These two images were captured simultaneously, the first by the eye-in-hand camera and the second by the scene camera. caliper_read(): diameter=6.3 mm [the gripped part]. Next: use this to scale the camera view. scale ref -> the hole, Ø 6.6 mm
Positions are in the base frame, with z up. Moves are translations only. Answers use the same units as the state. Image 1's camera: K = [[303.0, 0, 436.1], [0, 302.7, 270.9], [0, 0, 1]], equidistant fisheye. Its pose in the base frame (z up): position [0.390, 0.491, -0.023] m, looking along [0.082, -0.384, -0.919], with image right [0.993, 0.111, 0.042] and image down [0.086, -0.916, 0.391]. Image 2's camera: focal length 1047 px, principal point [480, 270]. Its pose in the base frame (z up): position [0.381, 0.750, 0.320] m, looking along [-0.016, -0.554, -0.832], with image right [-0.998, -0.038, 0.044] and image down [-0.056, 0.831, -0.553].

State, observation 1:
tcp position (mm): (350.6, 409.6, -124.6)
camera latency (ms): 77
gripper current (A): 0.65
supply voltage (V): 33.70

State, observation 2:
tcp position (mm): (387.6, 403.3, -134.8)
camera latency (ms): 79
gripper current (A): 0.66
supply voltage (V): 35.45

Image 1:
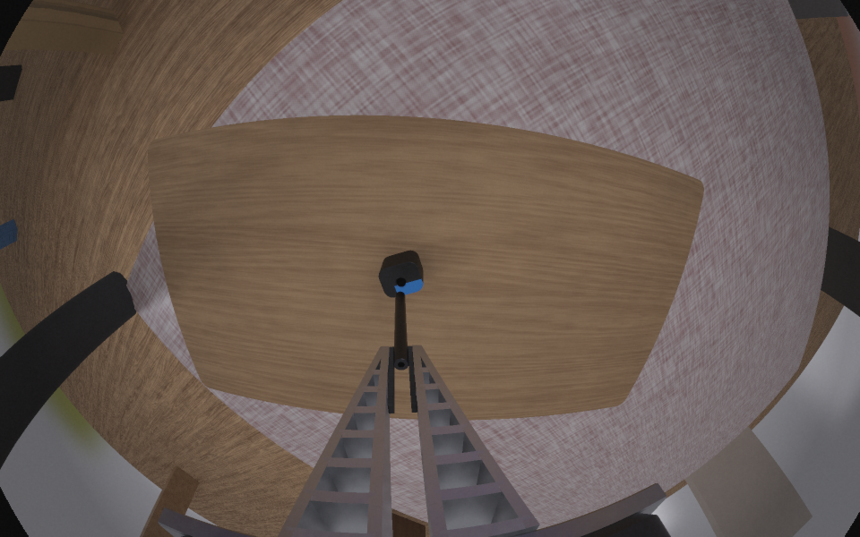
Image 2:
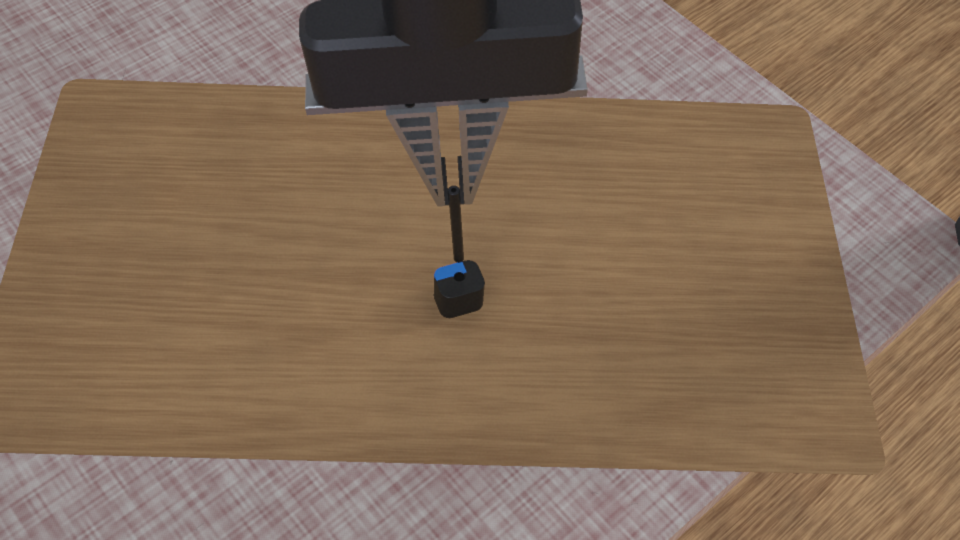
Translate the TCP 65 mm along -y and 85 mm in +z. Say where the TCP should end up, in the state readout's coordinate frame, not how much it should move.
(387.6, 338.3, -49.8)

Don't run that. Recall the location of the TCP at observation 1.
(350.6, 409.6, -124.6)

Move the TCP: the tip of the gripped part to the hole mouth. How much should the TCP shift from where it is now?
(-0.7, 0.4, -18.5)

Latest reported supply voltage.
35.45 V
